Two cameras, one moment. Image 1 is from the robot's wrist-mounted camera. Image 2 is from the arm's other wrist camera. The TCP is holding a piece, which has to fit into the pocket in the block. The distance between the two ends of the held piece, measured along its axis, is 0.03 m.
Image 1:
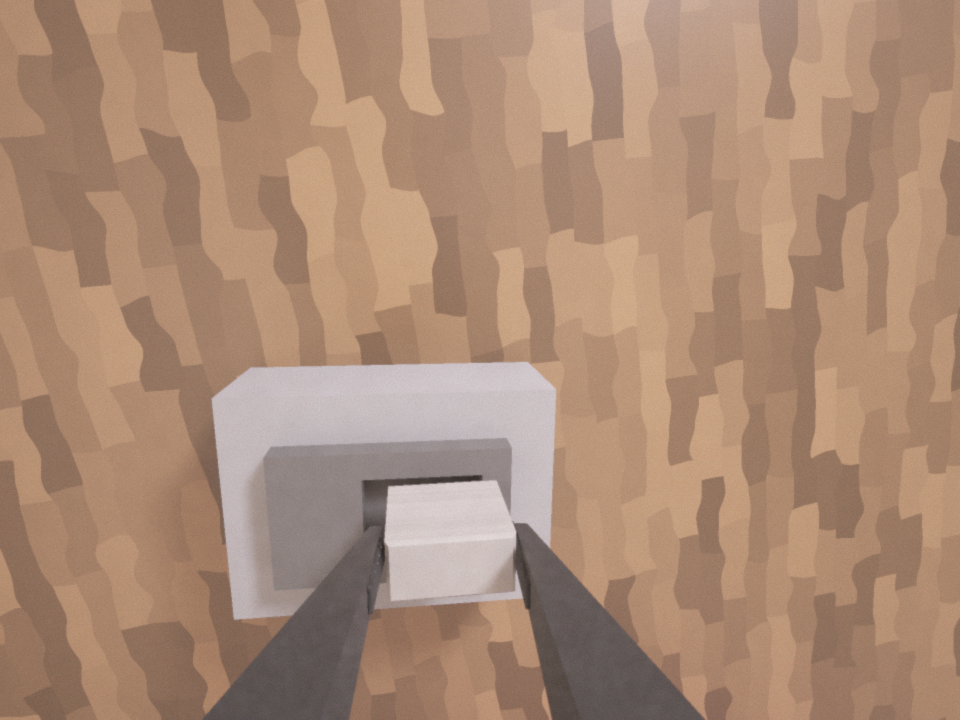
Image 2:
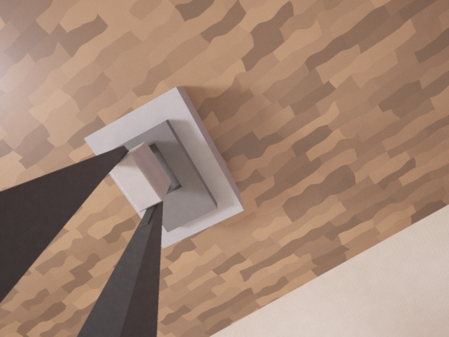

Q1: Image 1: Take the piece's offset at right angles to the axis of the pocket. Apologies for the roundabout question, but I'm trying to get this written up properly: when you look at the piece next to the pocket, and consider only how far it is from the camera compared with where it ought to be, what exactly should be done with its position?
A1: Move it farther from the camera
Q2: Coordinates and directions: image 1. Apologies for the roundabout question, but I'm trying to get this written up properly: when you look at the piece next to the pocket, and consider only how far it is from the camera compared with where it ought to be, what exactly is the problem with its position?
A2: It's too close to the camera
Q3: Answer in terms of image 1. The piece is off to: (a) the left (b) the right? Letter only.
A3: b
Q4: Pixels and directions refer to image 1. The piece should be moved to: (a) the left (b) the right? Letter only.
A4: a
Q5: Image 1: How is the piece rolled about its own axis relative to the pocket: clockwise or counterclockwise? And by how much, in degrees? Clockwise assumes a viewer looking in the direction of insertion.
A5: Counterclockwise, 0.7 degrees
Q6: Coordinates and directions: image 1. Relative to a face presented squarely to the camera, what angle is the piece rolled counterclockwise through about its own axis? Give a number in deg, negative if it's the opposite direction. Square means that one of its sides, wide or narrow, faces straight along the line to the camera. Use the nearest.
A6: -6.4
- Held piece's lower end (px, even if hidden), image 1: (443, 507)
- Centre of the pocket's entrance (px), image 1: (423, 509)
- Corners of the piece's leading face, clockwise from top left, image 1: (391, 488), (492, 482), (492, 526), (393, 533)
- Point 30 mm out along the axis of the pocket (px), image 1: (427, 571)
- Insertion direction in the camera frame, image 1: [-0.12, -0.21, 0.97]
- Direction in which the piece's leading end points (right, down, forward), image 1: [-0.12, -0.21, 0.97]
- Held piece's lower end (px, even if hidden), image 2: (148, 166)
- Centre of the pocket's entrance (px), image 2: (156, 172)
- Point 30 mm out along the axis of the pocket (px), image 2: (144, 191)
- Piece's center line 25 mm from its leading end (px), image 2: (137, 181)
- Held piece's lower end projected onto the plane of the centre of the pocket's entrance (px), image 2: (149, 165)
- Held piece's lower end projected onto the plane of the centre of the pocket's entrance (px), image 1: (442, 504)
